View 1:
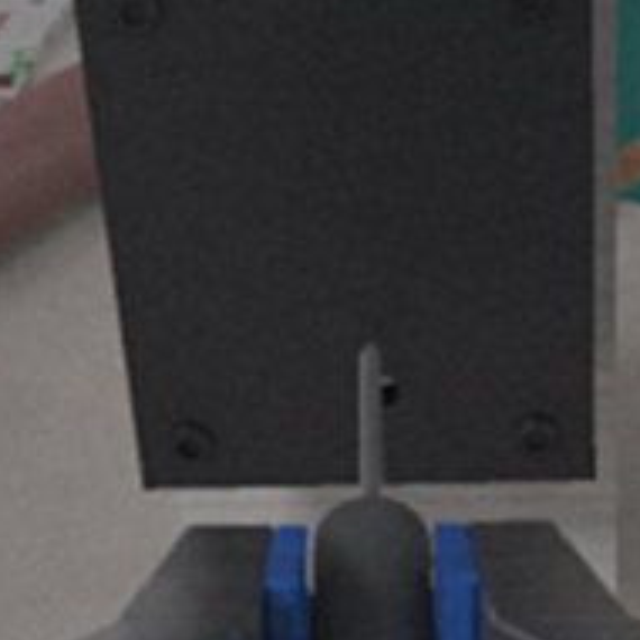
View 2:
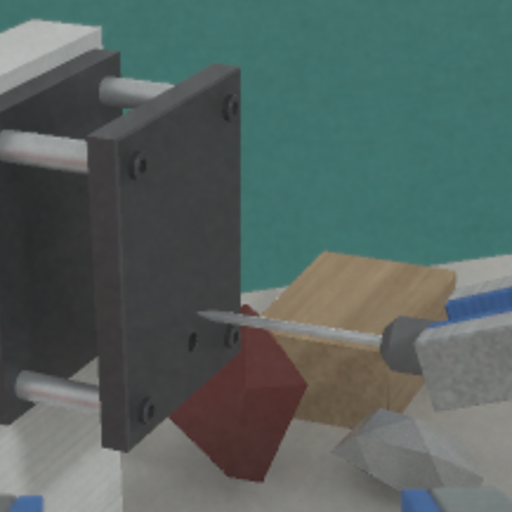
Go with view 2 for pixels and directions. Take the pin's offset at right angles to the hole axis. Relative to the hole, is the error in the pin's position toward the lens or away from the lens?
Toward the lens
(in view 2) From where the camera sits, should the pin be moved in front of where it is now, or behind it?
behind
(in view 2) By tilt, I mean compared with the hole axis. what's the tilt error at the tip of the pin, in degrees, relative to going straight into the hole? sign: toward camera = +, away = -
+4°
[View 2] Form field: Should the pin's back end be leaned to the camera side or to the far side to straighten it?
The back end should be leaned 4° to the camera side.
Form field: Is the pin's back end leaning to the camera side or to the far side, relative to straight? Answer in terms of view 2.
The back end leans 4° to the far side.
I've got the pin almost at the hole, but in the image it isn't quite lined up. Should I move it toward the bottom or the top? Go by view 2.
bottom
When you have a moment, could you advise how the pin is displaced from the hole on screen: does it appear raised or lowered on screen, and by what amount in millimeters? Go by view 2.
Raised, 5 mm
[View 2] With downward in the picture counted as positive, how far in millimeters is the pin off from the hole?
-5 mm
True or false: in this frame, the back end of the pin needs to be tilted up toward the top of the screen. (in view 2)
False
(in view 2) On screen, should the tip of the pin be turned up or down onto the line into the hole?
up
